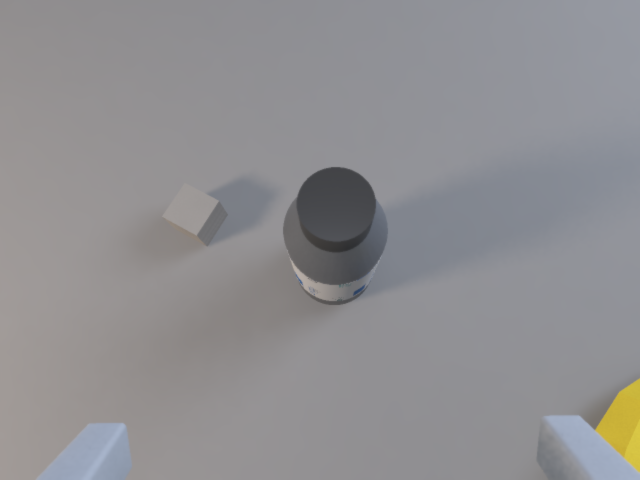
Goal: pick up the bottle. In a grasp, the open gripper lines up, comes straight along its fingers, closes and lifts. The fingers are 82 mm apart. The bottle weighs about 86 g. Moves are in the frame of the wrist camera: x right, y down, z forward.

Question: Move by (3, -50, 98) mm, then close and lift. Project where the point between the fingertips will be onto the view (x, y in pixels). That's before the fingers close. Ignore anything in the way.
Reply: (332, 218)

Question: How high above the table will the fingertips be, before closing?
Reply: 68 mm

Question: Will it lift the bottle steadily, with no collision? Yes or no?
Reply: Yes

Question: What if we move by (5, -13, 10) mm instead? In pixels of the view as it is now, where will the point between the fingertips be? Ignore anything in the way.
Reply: (354, 364)
